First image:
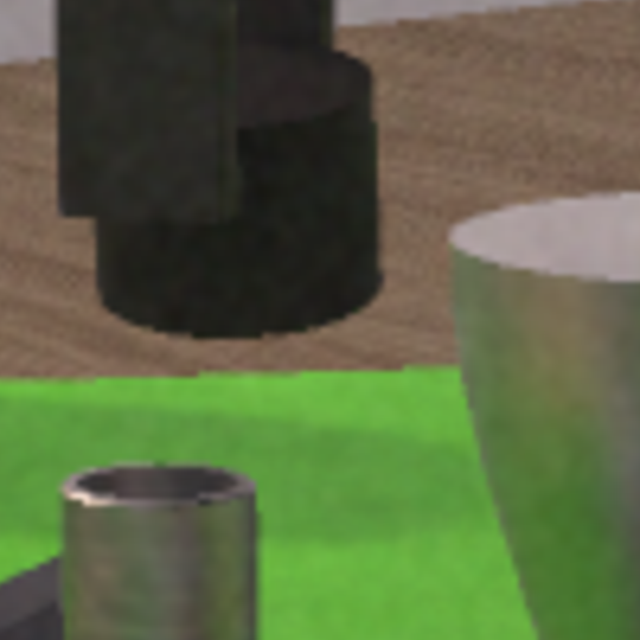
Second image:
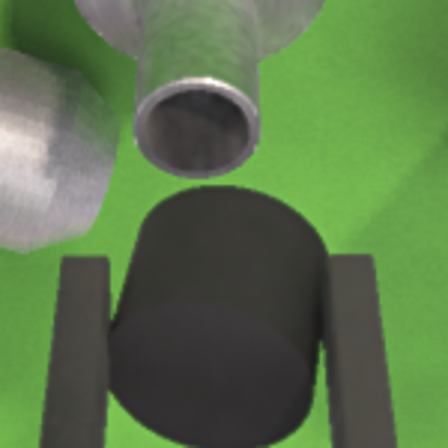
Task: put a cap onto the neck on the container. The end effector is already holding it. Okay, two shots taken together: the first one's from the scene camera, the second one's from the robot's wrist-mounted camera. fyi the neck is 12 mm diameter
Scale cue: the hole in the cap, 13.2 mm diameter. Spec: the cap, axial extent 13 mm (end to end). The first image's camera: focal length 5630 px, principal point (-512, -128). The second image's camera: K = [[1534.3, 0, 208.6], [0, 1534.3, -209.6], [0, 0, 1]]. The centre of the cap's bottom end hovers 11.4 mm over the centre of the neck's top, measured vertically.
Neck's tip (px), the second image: (197, 131)
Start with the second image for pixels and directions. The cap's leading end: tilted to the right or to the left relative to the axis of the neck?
Right
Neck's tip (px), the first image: (157, 482)
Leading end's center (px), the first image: (239, 291)
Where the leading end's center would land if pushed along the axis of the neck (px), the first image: (243, 475)
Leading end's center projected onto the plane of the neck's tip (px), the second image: (232, 168)
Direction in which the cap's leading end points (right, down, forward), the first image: [0.08, 0.96, 0.26]
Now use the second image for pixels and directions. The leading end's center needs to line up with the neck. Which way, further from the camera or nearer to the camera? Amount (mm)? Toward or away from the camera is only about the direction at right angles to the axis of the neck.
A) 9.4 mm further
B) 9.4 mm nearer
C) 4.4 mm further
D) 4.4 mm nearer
D
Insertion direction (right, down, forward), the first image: [0.03, 0.99, 0.10]
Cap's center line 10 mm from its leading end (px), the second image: (214, 347)
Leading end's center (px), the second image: (233, 257)
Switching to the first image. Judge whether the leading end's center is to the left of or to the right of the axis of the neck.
Right
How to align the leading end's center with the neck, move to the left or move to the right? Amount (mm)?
5.2 mm left
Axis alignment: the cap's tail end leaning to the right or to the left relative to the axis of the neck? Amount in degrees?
2 degrees left
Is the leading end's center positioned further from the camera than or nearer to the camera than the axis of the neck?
Further
